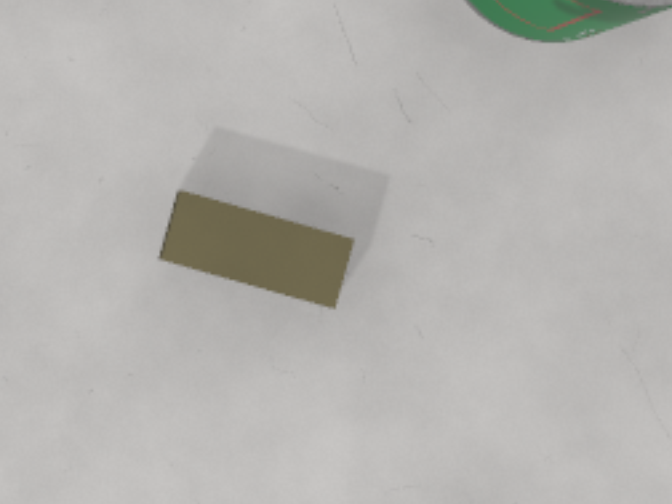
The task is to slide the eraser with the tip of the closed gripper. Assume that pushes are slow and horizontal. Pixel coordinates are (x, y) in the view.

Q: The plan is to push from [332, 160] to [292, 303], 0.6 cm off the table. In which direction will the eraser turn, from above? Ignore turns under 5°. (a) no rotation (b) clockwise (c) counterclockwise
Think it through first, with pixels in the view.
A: In the view, it goes mostly down.
The center of mass is at [255, 249].
The push's line passes right of the center of mass.
Pushing down, right of the center of mass, turns it clockwise.
Answer: b
